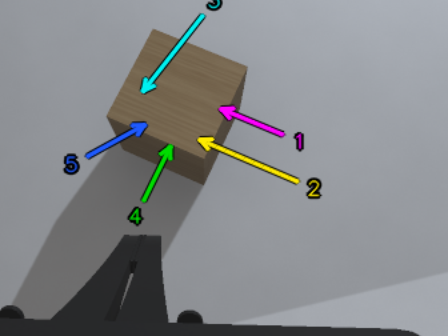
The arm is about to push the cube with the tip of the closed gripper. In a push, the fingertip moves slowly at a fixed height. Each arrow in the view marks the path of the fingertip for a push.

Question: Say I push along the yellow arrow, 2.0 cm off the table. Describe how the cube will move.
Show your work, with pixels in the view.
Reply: The push goes from (297, 181) to (200, 139).
In the view, it goes mostly left.
The center of mass is at (180, 111).
The push's line passes below the center of mass.
Pushing left, below the center of mass, turns it clockwise.
Answer: It slides, and turns clockwise by about 10° (seen from above).
